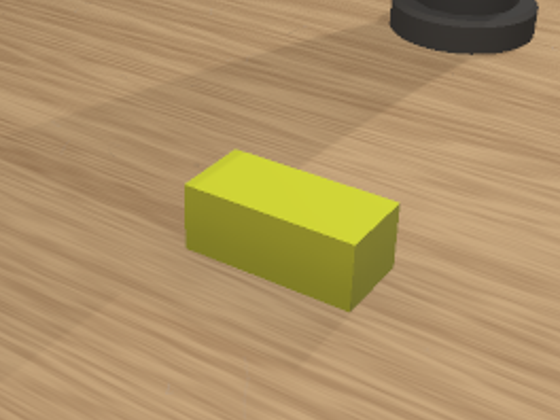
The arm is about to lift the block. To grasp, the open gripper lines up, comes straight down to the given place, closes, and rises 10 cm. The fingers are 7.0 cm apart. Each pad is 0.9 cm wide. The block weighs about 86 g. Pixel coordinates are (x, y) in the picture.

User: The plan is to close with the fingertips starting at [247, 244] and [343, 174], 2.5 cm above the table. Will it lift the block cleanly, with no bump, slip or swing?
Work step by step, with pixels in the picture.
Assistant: Way in: clear.
The fingers overlap it by 0.6 cm from their tips.
Width at the pads: 3.7 cm
Once gripped, the pads press on it head-on.
Weight: about 86 g
Center of mass: [289, 226], 0.3 cm horizontally from the middle of where it's gripped
The pads can hold that.
Answer: Yes
